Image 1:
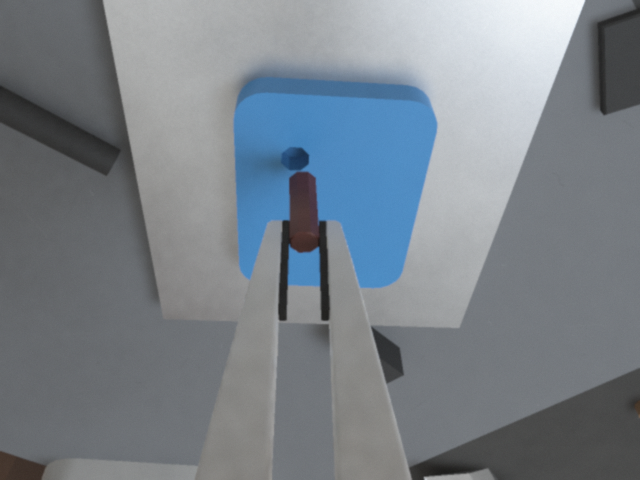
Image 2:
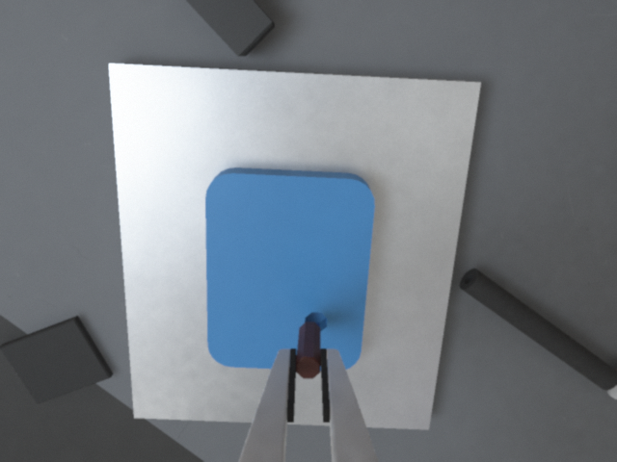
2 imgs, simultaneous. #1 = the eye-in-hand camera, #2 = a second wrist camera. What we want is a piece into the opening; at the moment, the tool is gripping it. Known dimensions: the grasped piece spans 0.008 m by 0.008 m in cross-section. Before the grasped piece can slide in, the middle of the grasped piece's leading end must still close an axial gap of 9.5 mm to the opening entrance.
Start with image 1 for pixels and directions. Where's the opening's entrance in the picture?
(295, 159)

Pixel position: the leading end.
(302, 181)

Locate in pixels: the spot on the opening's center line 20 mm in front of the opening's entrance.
(294, 198)

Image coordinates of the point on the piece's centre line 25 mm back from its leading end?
(304, 239)

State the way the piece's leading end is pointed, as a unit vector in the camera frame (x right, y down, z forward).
[-0.04, -0.71, 0.70]

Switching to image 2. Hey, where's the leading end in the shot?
(310, 331)

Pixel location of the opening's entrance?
(315, 322)

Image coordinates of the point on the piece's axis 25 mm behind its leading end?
(308, 366)

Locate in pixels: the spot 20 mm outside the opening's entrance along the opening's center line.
(316, 349)

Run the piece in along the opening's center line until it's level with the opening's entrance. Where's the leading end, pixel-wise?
(309, 318)

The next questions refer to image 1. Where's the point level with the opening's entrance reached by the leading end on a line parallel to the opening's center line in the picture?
(302, 163)

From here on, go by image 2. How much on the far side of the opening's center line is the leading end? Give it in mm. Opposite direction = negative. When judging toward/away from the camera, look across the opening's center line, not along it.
-1.5

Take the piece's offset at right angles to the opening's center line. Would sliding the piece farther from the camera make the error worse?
No

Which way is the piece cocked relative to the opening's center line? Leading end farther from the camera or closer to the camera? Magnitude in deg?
Farther, 3°

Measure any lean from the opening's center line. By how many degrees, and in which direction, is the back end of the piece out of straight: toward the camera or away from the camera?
3°, toward the camera

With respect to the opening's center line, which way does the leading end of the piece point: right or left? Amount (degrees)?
Right, 1°

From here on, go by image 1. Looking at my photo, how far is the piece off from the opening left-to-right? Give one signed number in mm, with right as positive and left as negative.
+2.4 mm
